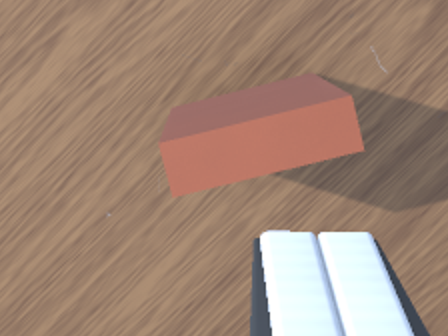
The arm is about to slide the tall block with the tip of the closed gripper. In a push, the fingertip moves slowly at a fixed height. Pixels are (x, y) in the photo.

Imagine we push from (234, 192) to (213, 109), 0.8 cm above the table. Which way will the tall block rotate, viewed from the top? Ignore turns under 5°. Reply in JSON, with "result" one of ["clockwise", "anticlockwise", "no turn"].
{"result": "clockwise"}
